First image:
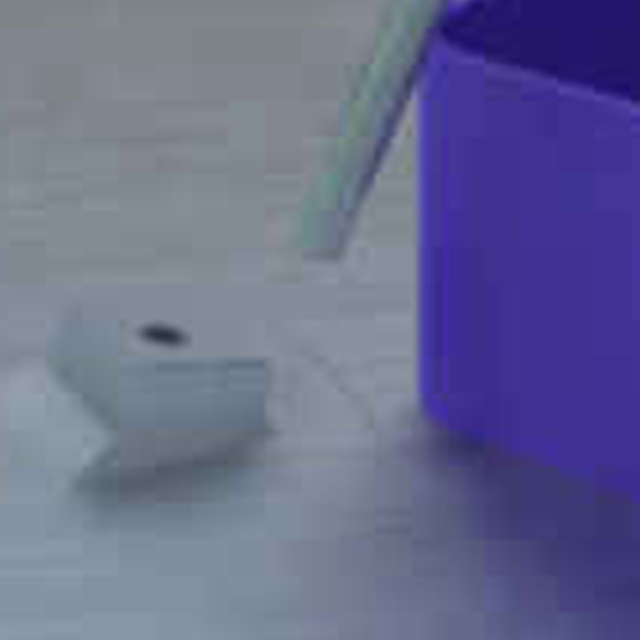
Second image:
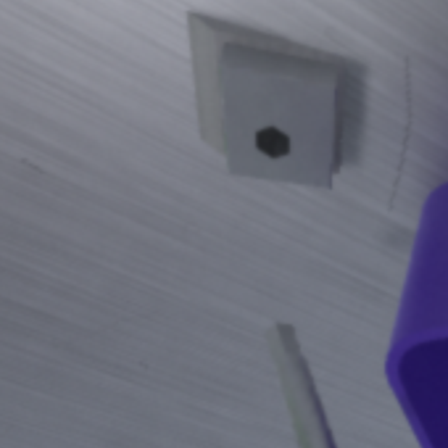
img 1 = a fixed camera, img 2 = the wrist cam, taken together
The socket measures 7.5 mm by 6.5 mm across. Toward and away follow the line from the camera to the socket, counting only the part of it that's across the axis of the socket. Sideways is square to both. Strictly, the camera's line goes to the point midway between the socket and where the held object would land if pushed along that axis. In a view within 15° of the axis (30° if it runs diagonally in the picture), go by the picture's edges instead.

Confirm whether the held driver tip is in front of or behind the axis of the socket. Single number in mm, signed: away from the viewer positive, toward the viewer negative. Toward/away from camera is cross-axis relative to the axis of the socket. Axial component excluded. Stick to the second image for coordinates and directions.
30
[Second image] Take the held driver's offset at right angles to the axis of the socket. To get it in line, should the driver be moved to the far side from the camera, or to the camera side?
To the camera side, 30 mm.
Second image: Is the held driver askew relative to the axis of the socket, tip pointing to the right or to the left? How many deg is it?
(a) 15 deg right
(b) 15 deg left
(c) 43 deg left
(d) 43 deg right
b
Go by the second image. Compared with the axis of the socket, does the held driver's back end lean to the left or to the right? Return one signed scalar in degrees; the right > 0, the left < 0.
15
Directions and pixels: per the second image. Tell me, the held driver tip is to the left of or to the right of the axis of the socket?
Right
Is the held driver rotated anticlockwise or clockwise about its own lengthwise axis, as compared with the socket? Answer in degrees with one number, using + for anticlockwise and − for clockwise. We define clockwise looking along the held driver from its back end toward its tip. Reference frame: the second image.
16
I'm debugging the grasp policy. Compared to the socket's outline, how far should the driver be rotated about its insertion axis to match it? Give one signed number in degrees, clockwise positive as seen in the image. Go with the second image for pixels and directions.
16°
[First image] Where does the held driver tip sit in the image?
x=312, y=254
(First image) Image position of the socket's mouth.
x=164, y=335
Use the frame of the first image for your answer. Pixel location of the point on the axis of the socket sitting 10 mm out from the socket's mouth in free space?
x=177, y=265
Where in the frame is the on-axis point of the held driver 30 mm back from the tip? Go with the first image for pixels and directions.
x=405, y=36
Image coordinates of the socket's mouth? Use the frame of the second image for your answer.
x=273, y=142
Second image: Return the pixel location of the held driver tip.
x=280, y=332
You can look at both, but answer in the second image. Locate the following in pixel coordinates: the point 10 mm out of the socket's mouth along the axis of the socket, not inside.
x=269, y=169
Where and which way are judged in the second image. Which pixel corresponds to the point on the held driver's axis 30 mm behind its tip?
x=314, y=436
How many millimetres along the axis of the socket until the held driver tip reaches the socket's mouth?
25 mm
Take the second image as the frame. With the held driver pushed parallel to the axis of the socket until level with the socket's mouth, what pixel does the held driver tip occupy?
x=285, y=261
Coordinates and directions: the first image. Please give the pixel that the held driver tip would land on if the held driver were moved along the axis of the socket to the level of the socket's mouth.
x=278, y=434
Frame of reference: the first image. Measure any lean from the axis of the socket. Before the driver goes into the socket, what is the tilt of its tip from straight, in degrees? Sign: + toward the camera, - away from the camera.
+8°
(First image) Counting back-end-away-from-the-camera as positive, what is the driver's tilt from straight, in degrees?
8 degrees
